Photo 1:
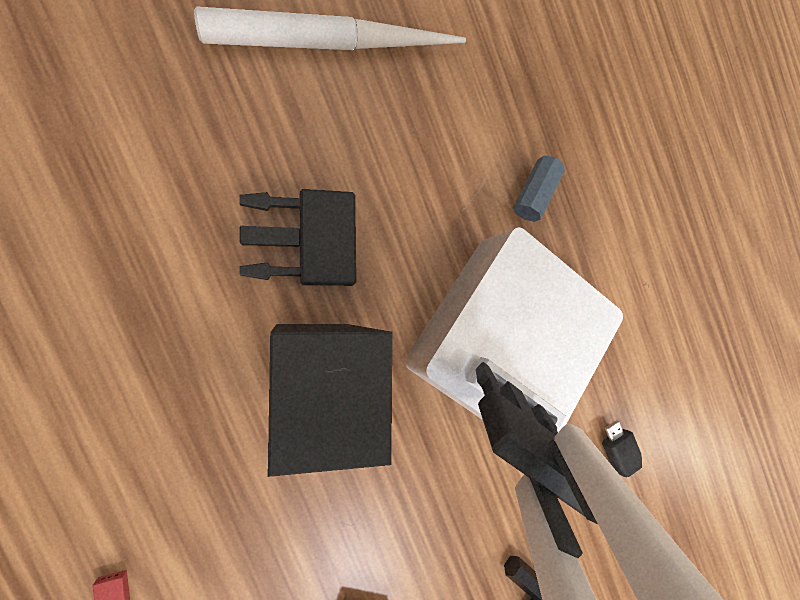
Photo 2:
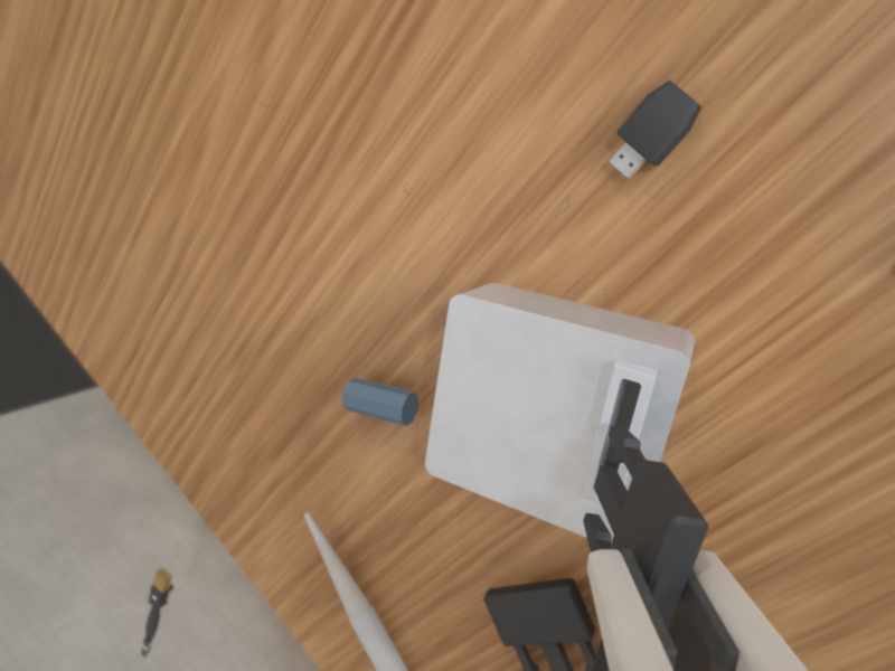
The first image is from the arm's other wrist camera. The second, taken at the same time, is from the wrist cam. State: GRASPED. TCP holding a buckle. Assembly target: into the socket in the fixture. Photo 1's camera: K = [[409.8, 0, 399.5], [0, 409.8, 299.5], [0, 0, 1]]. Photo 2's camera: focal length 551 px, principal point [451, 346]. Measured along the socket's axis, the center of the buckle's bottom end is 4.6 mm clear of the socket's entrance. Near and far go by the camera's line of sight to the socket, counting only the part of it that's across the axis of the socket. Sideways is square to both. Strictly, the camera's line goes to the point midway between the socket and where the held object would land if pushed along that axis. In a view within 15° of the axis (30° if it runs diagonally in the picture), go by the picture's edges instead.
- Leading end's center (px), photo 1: [510, 389]
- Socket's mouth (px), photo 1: [521, 400]
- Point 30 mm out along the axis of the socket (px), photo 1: [577, 421]
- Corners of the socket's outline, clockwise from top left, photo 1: [490, 368], [558, 418], [552, 430], [482, 381]
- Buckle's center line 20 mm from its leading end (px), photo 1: [526, 423]
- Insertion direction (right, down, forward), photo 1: [-0.27, 0.03, 0.96]
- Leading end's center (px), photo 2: [603, 476]
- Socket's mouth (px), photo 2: [615, 440]
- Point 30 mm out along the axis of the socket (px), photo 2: [592, 491]
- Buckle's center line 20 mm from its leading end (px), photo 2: [626, 524]
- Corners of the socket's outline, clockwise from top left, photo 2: [621, 377], [642, 383], [610, 498], [591, 491]
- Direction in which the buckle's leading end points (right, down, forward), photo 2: [0.00, -0.33, 0.95]
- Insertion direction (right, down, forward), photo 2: [0.43, -0.23, 0.87]
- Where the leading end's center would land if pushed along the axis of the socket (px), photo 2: [607, 469]
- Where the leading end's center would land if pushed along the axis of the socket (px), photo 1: [503, 387]
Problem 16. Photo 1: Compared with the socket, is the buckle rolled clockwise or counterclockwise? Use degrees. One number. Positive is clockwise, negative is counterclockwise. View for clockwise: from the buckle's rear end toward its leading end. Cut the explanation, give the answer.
1
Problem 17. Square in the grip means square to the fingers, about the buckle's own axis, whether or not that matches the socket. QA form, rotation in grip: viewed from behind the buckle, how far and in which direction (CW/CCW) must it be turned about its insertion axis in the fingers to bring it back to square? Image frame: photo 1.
10° CCW
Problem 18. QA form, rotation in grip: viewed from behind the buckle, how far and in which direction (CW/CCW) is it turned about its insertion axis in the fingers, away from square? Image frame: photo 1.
10° CW
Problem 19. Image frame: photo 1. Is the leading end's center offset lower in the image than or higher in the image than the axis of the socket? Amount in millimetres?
2 mm higher
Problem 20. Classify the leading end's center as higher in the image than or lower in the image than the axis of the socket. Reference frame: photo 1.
Higher
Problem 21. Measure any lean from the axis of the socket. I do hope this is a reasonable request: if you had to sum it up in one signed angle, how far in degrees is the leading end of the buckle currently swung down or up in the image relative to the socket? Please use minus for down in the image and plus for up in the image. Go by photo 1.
+25°
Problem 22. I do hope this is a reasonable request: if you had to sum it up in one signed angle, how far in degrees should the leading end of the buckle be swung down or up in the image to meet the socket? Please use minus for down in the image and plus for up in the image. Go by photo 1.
-25°
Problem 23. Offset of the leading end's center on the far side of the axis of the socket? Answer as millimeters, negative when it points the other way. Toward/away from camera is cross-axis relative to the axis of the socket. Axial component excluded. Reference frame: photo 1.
-9
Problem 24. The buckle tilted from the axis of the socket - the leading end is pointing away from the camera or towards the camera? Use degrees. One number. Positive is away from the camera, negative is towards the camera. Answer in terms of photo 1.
7
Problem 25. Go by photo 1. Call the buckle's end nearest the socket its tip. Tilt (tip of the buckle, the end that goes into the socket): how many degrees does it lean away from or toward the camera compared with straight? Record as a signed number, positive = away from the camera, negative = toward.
7°
